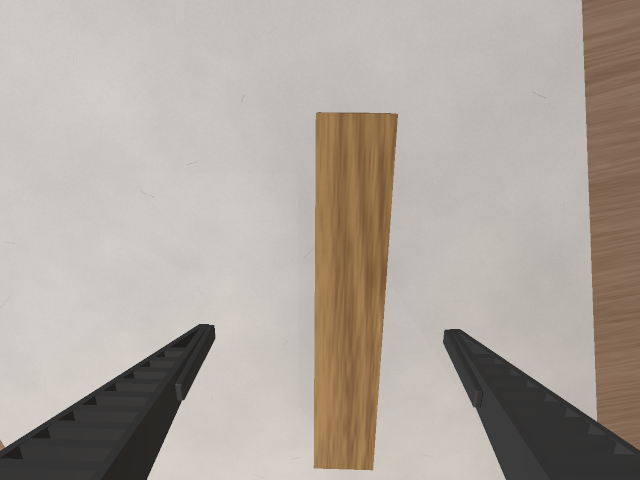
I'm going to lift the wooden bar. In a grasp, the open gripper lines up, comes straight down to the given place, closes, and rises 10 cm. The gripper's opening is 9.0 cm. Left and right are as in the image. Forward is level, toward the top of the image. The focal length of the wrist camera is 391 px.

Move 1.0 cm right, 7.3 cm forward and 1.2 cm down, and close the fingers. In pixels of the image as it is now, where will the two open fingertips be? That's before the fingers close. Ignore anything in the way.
[234, 141] and [482, 143]

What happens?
It's held firmly, and lifts cleanly.
